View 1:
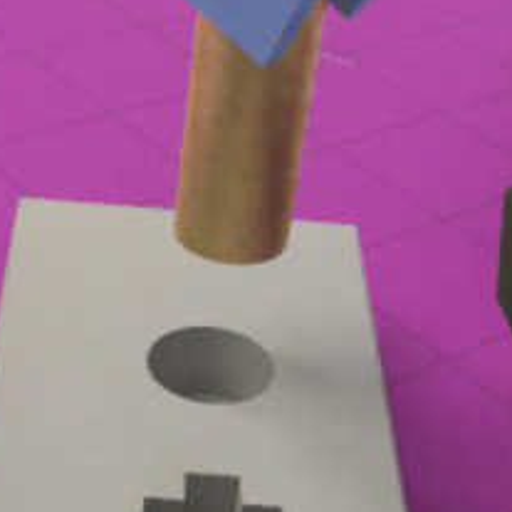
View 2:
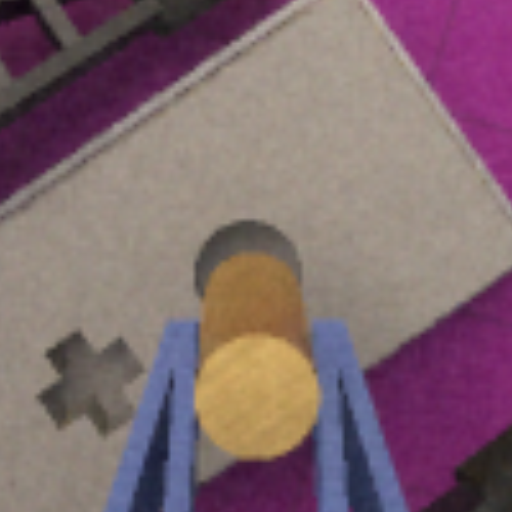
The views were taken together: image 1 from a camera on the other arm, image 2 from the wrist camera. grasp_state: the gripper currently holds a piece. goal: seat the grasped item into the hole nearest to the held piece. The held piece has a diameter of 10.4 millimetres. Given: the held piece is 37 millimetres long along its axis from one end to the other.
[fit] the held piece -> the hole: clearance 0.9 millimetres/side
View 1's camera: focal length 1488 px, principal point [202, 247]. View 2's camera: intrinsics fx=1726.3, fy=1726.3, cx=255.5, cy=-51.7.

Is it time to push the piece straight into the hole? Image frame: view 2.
Yes. It's lined up and straight, so guide it straight in.
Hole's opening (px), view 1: [210, 364]
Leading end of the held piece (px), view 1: [230, 233]
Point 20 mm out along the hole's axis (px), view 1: [234, 181]
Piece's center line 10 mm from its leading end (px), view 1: [244, 135]
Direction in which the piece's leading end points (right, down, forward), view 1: [-0.11, 0.84, 0.53]
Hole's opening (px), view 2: [248, 274]
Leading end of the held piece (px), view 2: [252, 301]
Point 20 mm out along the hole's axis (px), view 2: [247, 314]
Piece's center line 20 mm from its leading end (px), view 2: [254, 348]
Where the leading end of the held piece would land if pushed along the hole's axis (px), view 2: [253, 274]
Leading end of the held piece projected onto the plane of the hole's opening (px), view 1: [213, 361]
